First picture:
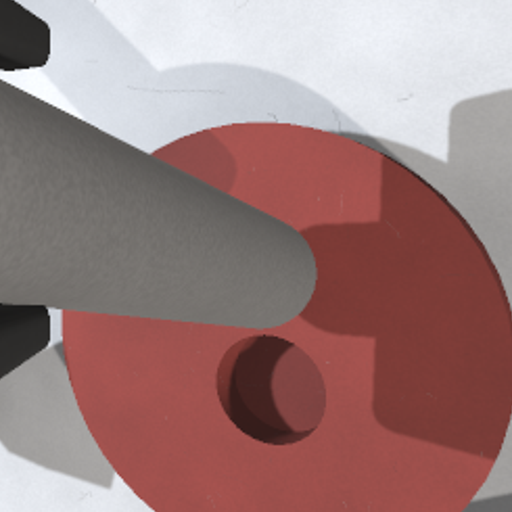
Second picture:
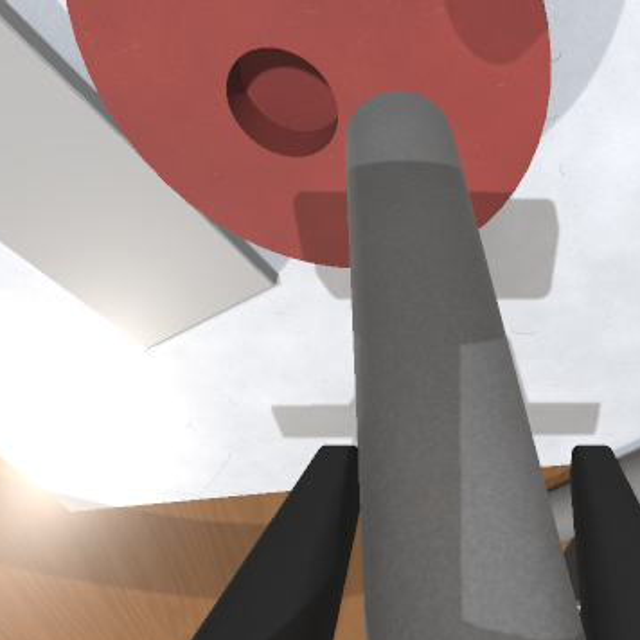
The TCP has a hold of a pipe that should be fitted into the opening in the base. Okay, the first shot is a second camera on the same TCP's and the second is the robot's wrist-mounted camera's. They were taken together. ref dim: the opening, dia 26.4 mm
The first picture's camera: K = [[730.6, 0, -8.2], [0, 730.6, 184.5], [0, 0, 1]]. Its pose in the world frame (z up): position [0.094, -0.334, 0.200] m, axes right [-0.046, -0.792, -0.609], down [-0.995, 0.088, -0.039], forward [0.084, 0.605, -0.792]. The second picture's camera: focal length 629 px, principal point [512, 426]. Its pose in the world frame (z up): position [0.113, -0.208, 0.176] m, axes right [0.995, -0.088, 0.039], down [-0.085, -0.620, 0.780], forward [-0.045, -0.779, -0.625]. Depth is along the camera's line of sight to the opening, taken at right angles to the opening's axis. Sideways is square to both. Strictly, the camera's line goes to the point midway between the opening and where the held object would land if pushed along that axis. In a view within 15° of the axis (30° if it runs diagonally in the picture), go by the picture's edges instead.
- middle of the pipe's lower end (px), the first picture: [256, 271]
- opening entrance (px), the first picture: [268, 389]
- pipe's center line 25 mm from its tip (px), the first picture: [217, 260]
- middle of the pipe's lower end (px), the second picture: [400, 147]
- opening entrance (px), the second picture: [283, 106]
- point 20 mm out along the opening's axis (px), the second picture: [266, 146]
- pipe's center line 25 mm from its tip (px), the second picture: [409, 206]
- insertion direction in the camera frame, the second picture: [-0.04, -0.78, 0.62]
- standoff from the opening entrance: 17.3 mm
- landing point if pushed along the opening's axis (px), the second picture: [405, 112]
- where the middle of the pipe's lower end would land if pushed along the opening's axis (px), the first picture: [279, 267]
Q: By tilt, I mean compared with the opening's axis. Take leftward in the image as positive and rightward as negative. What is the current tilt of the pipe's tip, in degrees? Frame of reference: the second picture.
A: 8°
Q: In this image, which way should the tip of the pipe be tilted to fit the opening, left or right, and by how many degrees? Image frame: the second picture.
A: Right, 8 degrees
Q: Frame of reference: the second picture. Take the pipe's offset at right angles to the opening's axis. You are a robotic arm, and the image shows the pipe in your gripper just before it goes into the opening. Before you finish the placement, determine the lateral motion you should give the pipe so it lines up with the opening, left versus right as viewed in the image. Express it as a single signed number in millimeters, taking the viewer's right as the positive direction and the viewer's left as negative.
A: -27.8 mm
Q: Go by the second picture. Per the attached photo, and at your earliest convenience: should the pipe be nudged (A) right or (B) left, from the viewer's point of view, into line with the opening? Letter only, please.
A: B
